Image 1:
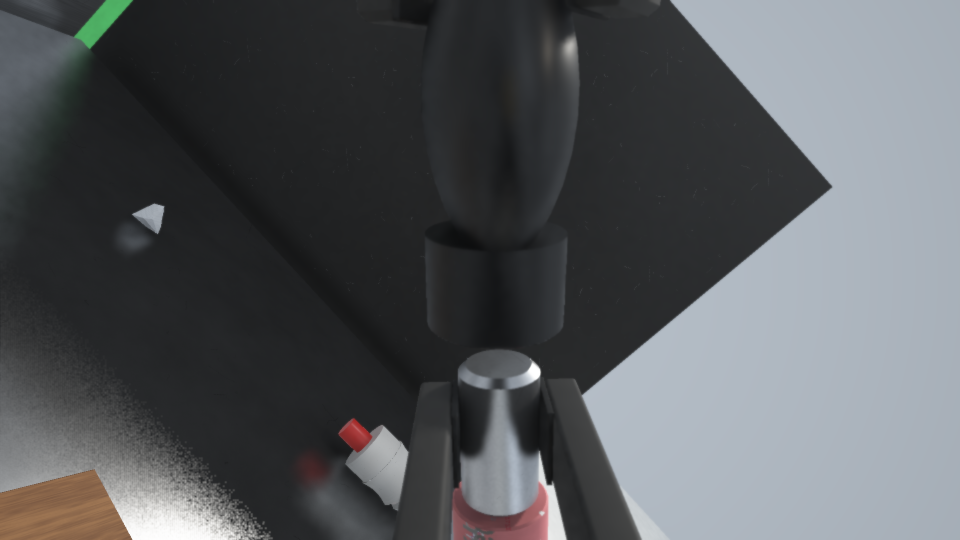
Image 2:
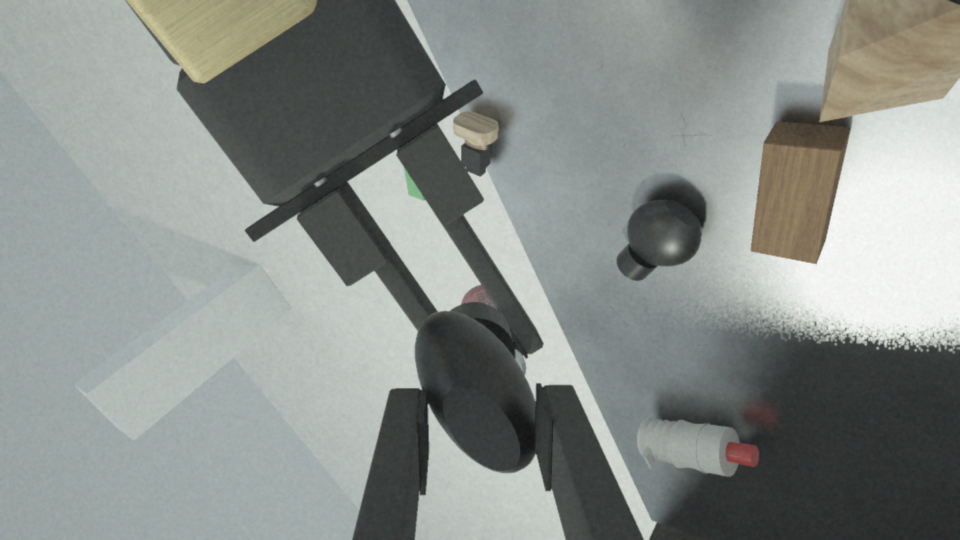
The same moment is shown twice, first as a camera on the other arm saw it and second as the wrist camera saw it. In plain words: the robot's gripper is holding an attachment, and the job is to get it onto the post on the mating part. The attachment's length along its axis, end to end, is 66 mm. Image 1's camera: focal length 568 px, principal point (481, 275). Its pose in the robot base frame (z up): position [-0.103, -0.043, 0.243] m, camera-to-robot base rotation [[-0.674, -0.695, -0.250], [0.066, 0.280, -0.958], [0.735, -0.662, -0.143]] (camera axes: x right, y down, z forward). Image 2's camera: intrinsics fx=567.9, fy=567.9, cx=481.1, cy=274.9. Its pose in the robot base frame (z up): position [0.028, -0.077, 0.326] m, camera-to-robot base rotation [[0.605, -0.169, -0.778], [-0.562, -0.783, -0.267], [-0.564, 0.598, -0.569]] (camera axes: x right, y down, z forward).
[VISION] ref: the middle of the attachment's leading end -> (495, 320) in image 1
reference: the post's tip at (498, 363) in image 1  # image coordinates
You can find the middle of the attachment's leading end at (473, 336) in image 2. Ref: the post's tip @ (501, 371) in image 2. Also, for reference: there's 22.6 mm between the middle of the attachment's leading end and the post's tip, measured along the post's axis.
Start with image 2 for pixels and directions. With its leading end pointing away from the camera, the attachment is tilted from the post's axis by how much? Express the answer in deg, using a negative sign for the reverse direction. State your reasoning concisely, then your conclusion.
If it were straight, the attachment would be seen about 22° from end-on
It's seen about 21° from end-on
Its tail end leans 22 - 21 = 1° closer to the camera, so its leading end points farther from the camera
Answer: 1
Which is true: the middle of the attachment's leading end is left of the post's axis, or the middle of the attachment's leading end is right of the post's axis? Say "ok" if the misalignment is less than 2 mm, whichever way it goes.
Left
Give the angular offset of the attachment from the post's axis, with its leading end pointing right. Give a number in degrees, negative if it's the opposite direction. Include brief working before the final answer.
Leading end at (473, 336)
50 mm back along its center line: (479, 399)
If it were straight, that would be at (485, 403)
The difference has a component of 5.2 px left
At about 3.56 px/mm, that's 5.2 / 3.56 = 1.5 mm
Its tail end leans asin(1.5 / 50) = 2° that way, so its leading end points right
Answer: 2
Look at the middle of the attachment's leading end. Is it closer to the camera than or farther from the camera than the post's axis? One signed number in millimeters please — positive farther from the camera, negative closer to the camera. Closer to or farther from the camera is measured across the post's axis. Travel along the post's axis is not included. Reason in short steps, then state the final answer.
Image 2: leading end at (473, 336), post at (501, 371)
Image 1: leading end at (495, 320), post at (498, 363)
Let g be the gap along the axis, d the offset away from image 2's camera, and s the offset to the right in image 2
s ≈ -7.7 mm
In image 2 it looks -14.6 mm out along the axis: 0.44 g + 0.9 d + 0.03 s = -14.6
In image 1 it looks 8.4 mm out along the axis: 0.9 g + 0.41 d + 0.13 s = 8.4
Solving: g = 22.8 mm, d = -27.1 mm
Answer: -27.1
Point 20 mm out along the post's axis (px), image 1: (497, 289)
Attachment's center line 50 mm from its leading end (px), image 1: (497, 52)
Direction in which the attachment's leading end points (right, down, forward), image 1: [0.00, 0.95, 0.32]
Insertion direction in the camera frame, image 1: [0.02, 0.96, 0.28]
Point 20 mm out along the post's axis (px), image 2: (507, 394)
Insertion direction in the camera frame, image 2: [-0.08, -0.27, 0.96]
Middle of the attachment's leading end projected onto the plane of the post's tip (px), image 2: (469, 316)
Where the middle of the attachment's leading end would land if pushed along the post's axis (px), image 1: (496, 420)
